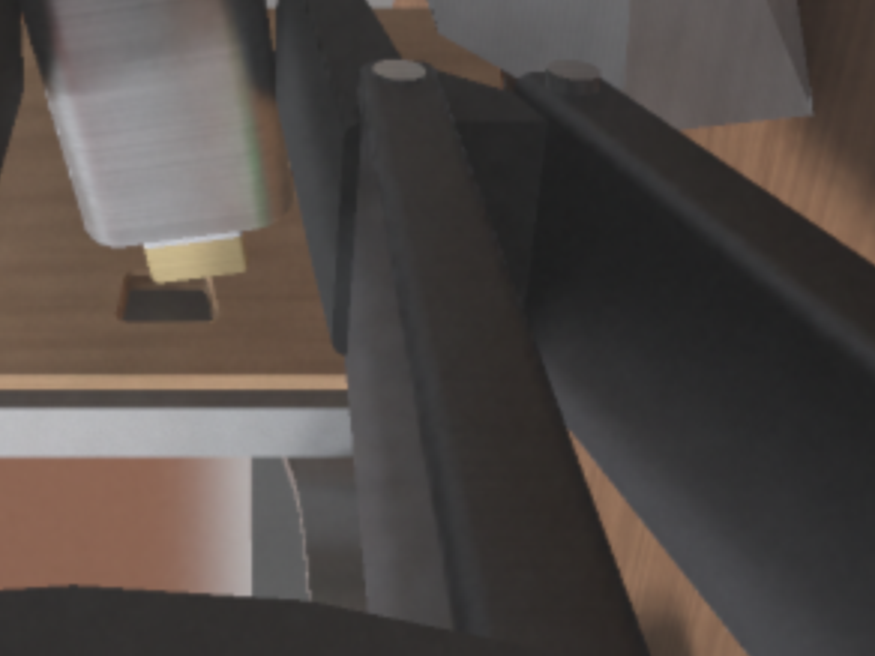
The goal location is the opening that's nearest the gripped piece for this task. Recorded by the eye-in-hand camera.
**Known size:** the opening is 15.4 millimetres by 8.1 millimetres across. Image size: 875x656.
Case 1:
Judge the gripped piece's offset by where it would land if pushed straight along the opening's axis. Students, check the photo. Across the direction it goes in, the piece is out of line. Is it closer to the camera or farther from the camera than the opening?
Farther

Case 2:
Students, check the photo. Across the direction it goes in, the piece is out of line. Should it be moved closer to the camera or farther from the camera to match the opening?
Closer
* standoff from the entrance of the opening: 11.9 mm
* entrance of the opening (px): [167, 296]

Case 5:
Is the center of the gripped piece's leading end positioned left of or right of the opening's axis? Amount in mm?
right, 5.1 mm

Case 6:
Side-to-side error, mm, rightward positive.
5.1 mm
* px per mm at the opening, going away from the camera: 5.7
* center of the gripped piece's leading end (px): [200, 259]
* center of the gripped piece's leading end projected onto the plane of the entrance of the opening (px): [198, 291]

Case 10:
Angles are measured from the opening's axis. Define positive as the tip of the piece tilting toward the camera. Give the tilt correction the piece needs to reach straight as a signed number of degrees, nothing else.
-15

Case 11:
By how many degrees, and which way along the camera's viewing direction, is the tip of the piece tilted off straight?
15° toward the camera

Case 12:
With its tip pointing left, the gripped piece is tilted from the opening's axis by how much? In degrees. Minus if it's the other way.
-10

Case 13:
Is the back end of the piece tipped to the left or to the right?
left
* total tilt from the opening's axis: 18°
